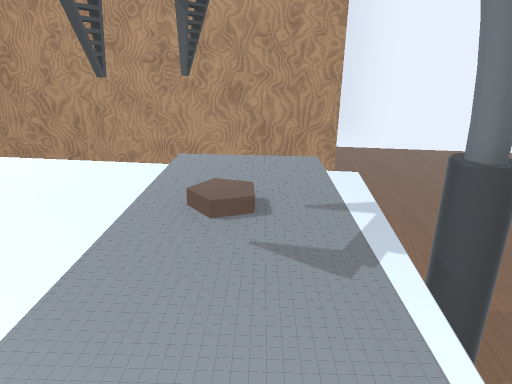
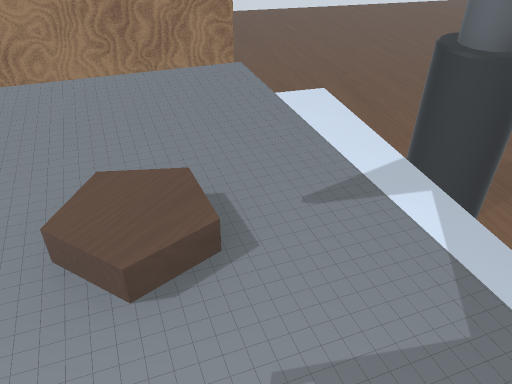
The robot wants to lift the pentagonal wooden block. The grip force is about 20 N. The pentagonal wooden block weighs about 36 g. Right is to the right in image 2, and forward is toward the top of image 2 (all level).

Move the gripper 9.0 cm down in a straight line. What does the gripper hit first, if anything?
Nothing
